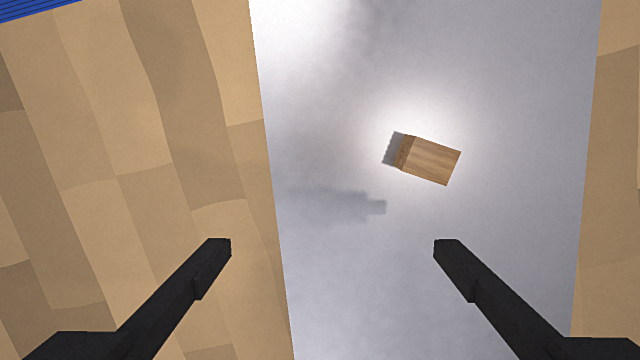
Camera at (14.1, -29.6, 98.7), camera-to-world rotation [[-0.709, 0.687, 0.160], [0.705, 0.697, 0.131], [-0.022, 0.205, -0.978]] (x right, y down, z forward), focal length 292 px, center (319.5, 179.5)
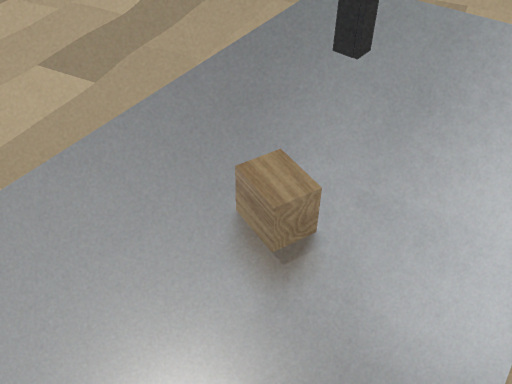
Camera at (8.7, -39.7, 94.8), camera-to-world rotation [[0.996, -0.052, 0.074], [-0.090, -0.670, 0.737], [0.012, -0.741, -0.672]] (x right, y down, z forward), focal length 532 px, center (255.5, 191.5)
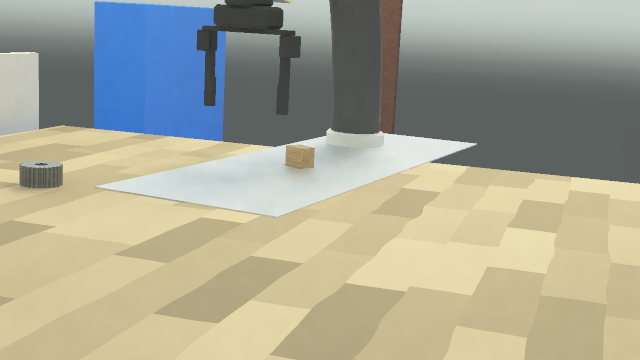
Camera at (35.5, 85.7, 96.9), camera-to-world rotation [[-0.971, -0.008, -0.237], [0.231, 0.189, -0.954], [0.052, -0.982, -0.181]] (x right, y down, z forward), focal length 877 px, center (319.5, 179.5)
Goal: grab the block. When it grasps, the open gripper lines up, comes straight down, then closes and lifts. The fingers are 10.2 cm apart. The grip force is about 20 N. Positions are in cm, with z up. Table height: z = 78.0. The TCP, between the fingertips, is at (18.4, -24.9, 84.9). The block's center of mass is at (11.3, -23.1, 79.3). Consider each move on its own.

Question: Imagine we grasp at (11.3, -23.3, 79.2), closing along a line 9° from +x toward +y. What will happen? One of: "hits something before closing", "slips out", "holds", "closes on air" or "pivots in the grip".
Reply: holds

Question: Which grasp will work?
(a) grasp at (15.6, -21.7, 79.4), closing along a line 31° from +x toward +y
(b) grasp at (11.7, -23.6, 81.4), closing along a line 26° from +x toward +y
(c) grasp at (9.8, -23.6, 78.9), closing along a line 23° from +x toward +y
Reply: (c)

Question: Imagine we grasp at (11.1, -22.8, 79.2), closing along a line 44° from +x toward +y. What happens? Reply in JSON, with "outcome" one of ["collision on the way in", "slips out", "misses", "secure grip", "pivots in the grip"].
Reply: {"outcome": "secure grip"}

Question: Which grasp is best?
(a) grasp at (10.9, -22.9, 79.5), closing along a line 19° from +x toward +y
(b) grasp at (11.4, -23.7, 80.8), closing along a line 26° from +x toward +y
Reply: (a)

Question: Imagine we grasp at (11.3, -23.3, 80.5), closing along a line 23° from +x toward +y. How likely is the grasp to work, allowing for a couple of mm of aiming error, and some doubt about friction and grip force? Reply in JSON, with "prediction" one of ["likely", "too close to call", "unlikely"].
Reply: {"prediction": "too close to call"}

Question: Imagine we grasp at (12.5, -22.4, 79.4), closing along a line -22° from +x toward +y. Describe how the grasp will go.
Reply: It slips out as the fingers close.

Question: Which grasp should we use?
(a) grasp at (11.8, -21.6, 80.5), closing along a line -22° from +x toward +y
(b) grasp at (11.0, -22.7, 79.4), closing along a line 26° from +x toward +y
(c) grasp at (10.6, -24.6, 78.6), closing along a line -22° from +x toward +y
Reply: (b)

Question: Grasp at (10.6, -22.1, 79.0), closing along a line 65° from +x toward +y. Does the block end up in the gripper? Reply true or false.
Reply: false

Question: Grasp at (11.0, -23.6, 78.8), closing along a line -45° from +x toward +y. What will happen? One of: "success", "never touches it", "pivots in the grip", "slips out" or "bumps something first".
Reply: success

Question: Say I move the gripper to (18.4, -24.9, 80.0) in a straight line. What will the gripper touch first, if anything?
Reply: Nothing
